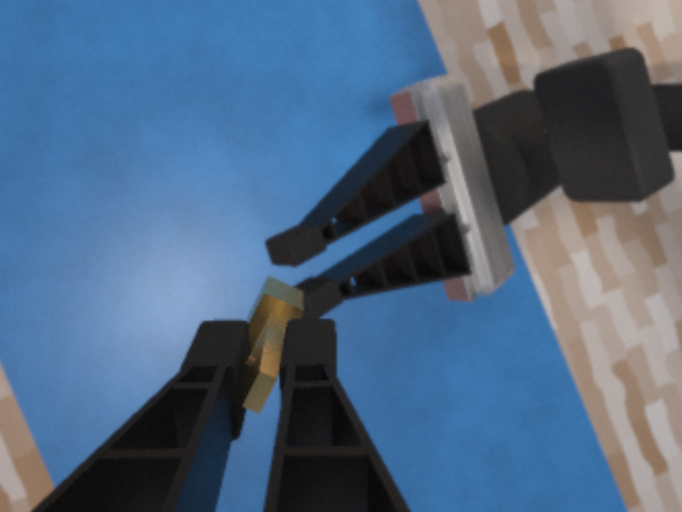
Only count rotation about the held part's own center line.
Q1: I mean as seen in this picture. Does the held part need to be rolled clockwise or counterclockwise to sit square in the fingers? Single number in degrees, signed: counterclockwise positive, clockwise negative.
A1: +27
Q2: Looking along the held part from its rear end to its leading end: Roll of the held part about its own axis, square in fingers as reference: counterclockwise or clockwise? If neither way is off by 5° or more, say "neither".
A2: Clockwise
